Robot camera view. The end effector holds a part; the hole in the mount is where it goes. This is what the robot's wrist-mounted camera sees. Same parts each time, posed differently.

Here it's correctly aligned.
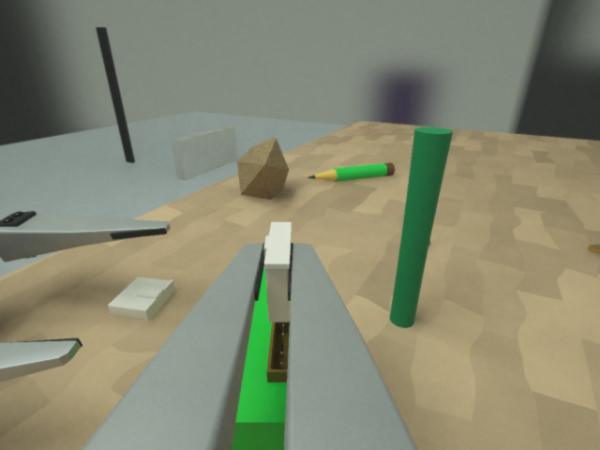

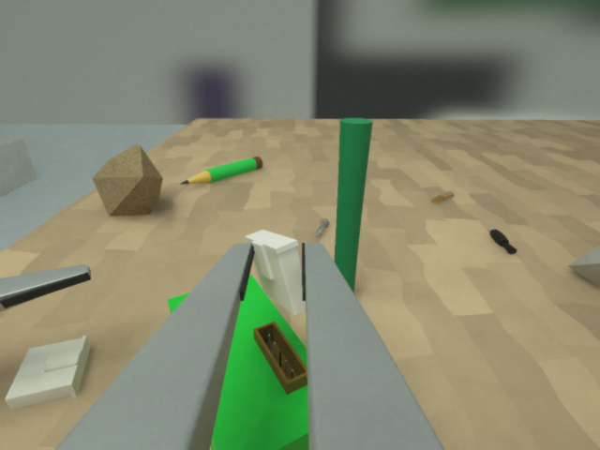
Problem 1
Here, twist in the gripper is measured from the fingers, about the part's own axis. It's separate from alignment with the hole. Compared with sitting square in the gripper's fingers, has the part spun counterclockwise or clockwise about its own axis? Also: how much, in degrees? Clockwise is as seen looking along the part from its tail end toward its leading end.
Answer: Counterclockwise, 28°
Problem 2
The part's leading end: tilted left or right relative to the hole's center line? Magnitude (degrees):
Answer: Right, 14°
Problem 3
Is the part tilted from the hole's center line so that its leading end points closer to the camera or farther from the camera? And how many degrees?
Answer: Closer, 13°

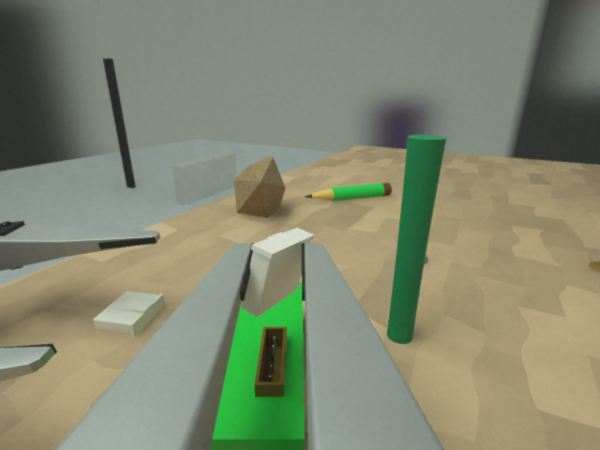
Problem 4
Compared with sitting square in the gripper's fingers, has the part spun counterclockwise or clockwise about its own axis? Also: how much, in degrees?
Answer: Clockwise, 29°
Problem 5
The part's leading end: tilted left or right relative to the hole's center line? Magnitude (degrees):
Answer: Left, 14°
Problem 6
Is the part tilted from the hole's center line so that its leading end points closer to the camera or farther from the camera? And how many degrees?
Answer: Closer, 1°

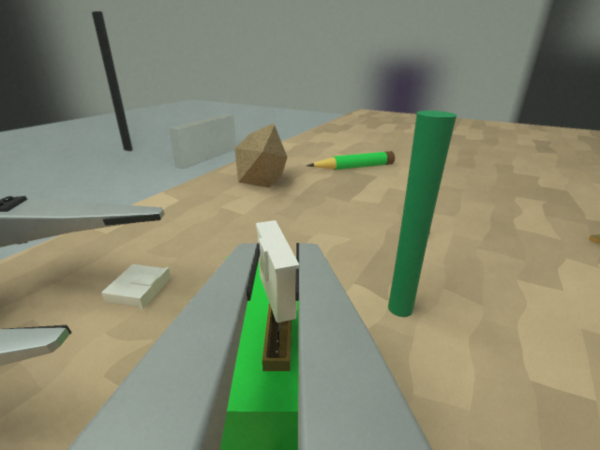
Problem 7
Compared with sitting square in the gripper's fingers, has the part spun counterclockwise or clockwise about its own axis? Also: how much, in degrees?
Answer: Counterclockwise, 18°
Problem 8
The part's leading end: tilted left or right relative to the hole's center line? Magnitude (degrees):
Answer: 0°
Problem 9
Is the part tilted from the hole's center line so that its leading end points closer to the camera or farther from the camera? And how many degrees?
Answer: Farther, 2°

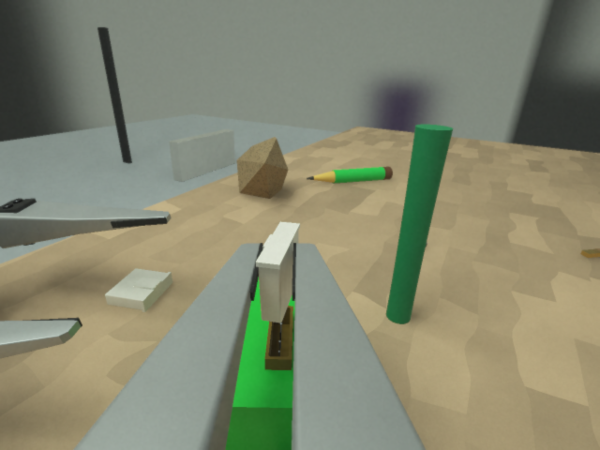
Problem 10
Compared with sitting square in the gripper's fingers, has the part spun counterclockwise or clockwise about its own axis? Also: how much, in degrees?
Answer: Clockwise, 12°
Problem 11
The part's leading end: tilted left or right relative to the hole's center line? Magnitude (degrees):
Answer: Right, 2°
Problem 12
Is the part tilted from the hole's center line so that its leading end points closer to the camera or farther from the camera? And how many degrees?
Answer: Farther, 1°

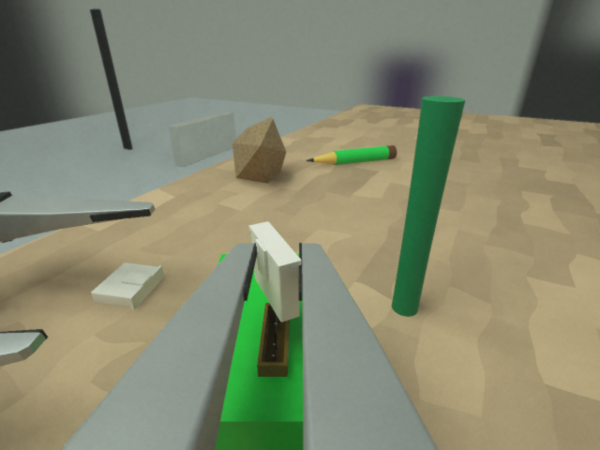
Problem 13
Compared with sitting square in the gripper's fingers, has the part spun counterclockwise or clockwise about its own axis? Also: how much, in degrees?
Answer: Counterclockwise, 25°
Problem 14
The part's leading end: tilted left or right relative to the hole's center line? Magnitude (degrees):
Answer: 0°
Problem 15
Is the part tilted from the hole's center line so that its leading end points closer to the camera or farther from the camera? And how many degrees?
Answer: 0°

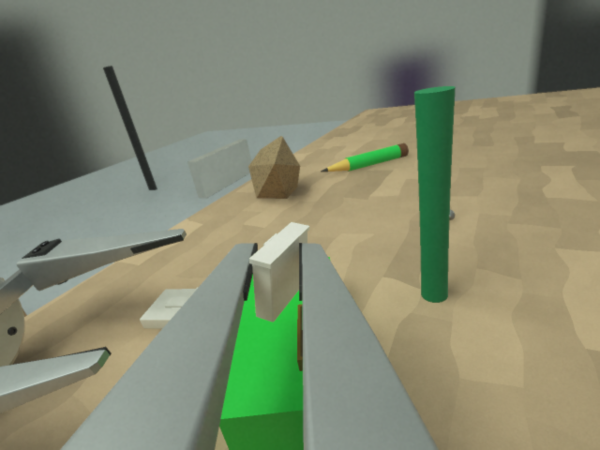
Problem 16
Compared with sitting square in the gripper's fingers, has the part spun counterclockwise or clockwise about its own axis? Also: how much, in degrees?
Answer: Clockwise, 26°
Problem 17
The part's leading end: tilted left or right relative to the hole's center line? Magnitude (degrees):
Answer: Left, 9°
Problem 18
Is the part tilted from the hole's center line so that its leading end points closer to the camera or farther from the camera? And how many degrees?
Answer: Farther, 2°

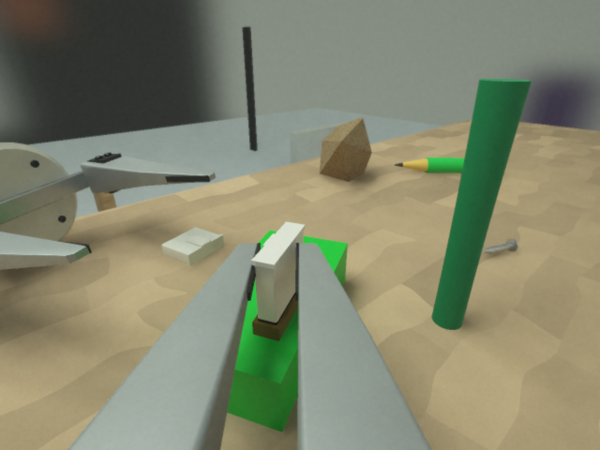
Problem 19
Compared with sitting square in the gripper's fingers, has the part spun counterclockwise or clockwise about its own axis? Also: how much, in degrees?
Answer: Clockwise, 19°
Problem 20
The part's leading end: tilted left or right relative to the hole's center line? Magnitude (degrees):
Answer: 0°
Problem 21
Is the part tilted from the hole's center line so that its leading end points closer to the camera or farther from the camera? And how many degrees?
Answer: 0°
